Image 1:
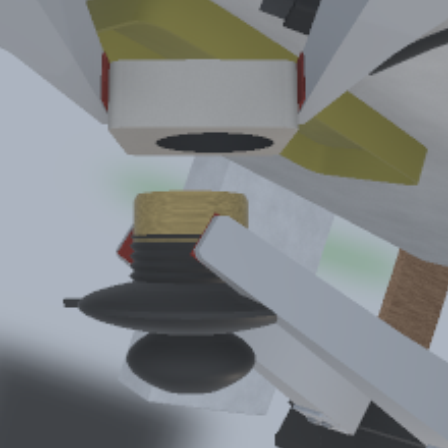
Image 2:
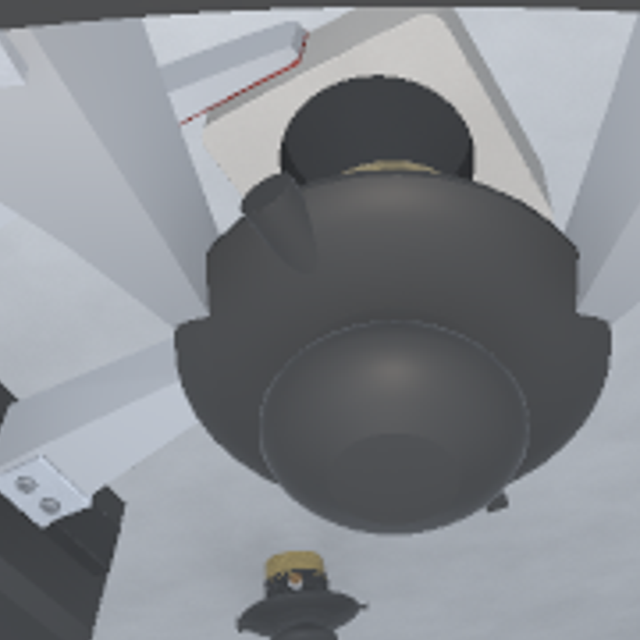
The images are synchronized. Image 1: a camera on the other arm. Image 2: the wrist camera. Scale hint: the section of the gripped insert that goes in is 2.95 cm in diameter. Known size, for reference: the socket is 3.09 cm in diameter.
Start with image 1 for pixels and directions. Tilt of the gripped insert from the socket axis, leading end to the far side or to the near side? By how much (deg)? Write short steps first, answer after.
If it were straight, the gripped insert would be seen about 85° from end-on
It's seen about 85° from end-on
Its back end leans 85 - 85 = 0°
=> 0 degrees

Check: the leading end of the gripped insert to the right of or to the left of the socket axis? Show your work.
Leading end at [191, 195], socket at [214, 143]
Gap along the axis ≈ 13.7 mm
Pushed straight in, it lands at [191, 143]
Its miss has a component of 23.8 px left
Scale that way ≈ 3.85 px/mm
Offset = 23.8 / 3.85 = 6.2 mm
=> Left
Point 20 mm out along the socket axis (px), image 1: [215, 220]
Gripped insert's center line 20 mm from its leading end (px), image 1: [190, 273]
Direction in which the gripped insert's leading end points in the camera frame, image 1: [0.00, -1.00, 0.07]
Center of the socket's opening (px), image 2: [377, 162]
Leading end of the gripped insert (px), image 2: [392, 240]
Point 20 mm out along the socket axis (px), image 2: [376, 232]
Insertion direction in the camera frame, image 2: [0.00, -0.74, 0.67]
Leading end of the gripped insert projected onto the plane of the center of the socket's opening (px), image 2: [391, 193]
